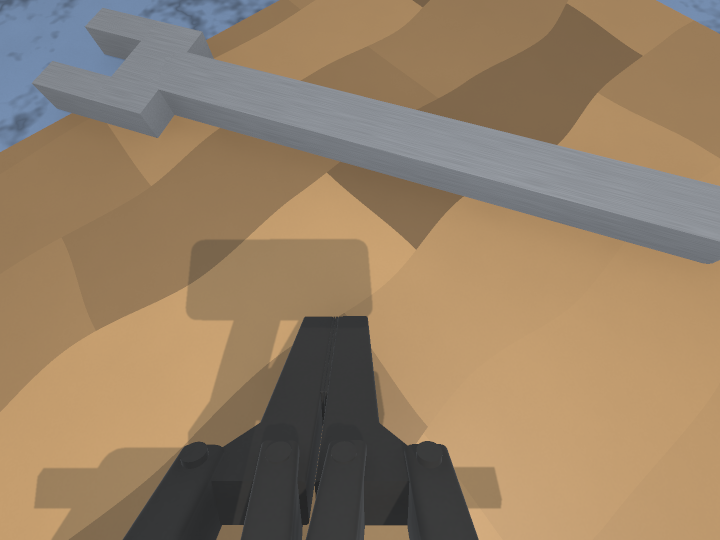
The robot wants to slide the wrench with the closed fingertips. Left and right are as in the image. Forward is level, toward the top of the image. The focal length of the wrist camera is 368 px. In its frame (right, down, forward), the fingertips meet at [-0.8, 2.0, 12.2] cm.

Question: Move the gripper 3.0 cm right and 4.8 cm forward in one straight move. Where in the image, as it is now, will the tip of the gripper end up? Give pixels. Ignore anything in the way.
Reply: [419, 205]

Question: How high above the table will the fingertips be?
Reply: 1.0 cm

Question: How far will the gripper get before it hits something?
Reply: All the way

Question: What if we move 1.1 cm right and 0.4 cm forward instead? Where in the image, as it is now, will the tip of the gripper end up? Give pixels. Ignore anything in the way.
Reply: [368, 318]

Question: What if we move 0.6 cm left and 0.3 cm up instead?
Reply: [317, 329]

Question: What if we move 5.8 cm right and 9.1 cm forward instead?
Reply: [478, 117]

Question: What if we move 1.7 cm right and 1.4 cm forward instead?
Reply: [386, 289]

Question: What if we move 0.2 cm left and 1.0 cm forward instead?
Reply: [331, 300]

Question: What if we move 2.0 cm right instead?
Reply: [396, 330]
